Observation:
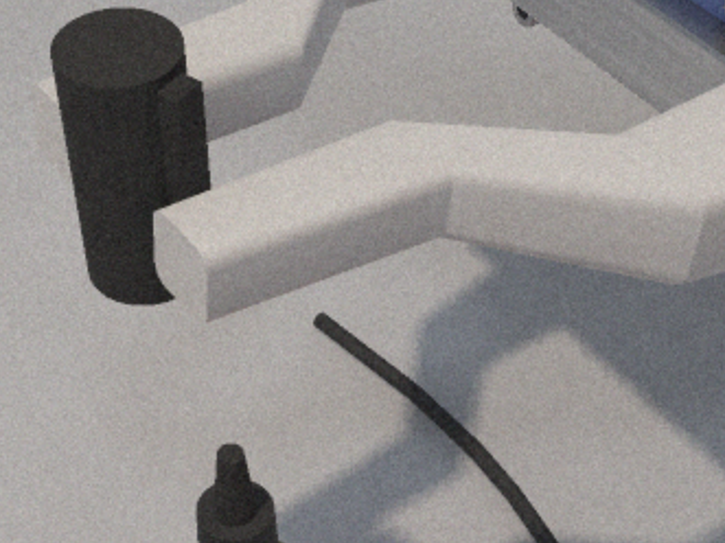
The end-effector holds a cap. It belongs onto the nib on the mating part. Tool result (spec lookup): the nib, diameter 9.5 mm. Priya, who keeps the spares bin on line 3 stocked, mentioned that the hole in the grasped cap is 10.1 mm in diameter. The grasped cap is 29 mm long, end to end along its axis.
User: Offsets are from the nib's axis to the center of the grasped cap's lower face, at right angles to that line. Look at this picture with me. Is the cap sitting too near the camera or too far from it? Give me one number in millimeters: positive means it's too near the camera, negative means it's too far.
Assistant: -26.2 mm

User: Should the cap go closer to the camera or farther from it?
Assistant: Closer

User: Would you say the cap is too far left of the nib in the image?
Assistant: Yes

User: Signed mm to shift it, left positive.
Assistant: -6.7 mm

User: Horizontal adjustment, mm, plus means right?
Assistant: 6.7 mm
